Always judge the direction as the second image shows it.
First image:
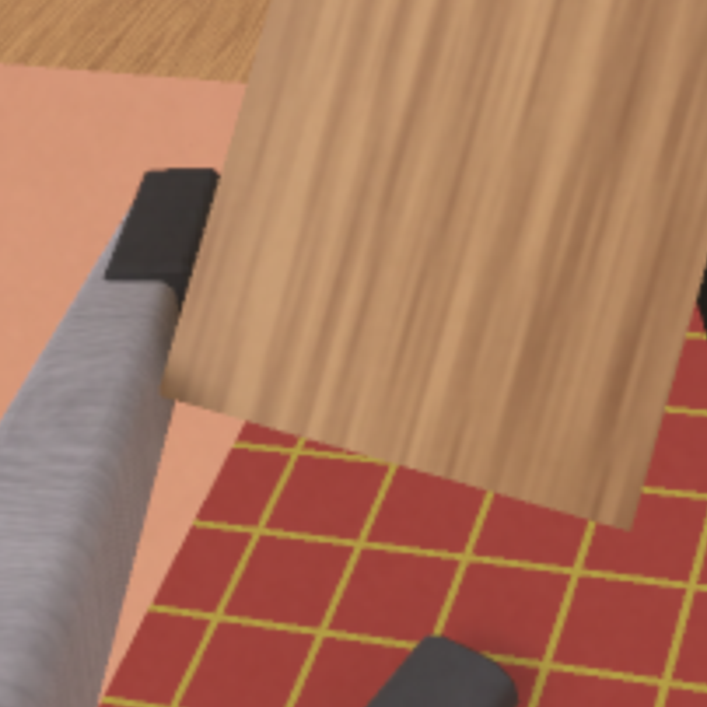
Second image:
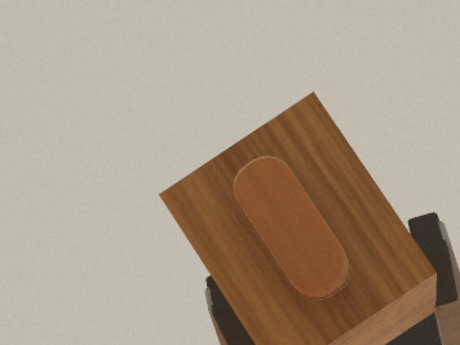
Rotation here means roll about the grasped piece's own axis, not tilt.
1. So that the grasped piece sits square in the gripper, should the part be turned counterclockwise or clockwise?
clockwise

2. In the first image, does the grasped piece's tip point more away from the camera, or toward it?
away
